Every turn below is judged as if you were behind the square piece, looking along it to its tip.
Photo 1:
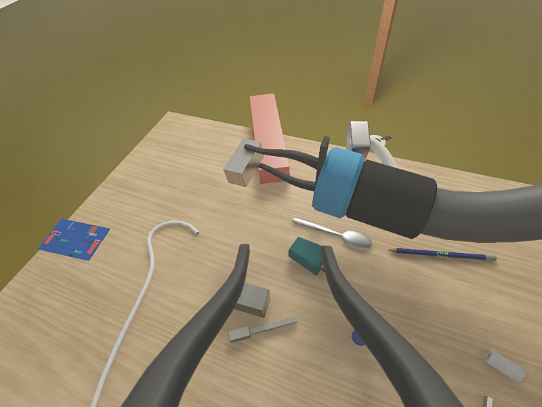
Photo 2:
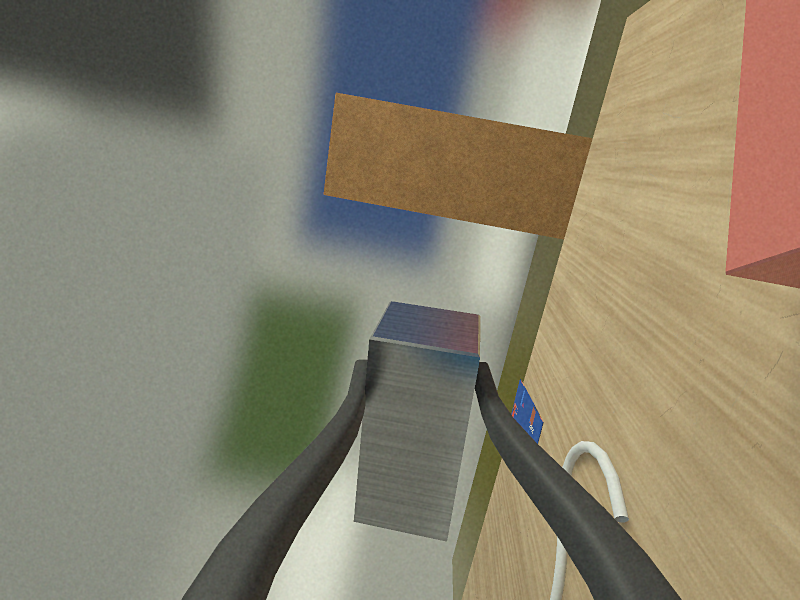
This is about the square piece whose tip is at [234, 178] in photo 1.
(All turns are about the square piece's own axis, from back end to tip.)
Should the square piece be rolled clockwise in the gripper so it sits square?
no
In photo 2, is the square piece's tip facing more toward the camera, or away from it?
away
